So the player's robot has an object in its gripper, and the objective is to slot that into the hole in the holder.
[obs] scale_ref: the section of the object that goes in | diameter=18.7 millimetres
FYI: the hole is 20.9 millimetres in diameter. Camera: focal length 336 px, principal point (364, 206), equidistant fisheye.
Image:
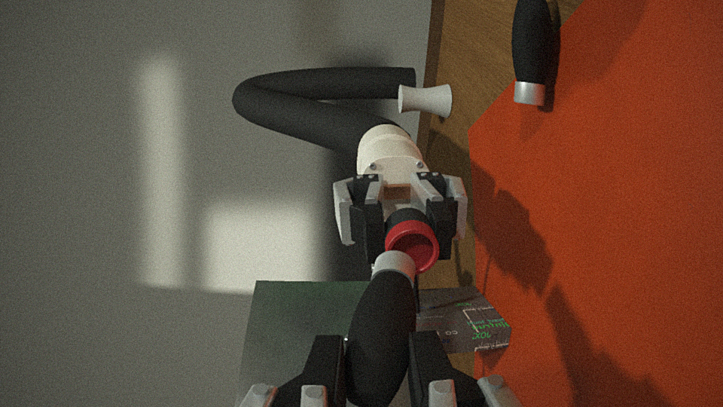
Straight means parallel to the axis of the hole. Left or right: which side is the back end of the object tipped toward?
Left

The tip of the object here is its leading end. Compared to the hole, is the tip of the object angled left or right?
Right.

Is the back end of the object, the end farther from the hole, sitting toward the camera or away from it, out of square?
Away from it

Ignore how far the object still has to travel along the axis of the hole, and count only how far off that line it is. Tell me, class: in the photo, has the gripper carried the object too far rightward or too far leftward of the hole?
It has carried it too far leftward.
